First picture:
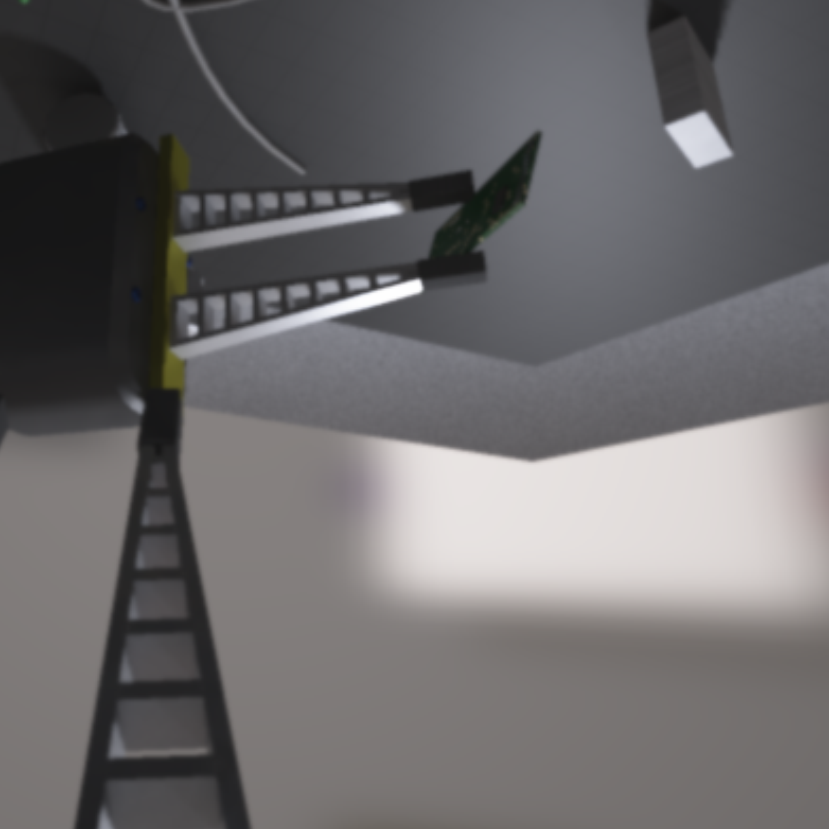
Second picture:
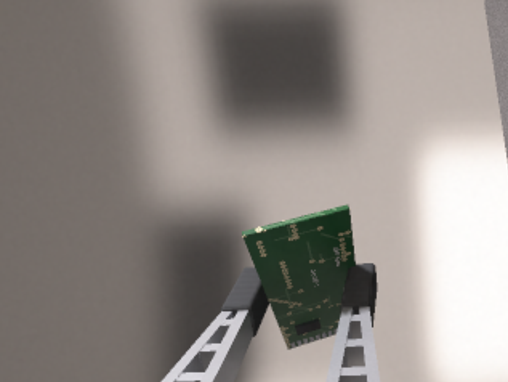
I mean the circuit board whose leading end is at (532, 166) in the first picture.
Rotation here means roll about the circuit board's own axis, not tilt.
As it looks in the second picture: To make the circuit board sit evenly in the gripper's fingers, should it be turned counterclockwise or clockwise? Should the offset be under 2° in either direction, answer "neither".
Clockwise
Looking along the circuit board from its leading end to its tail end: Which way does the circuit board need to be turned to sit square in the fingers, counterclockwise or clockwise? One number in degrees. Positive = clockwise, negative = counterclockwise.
-19
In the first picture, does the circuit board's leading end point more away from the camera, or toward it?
Toward
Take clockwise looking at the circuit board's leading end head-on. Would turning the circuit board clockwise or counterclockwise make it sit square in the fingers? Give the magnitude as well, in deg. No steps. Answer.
Counterclockwise, 19°
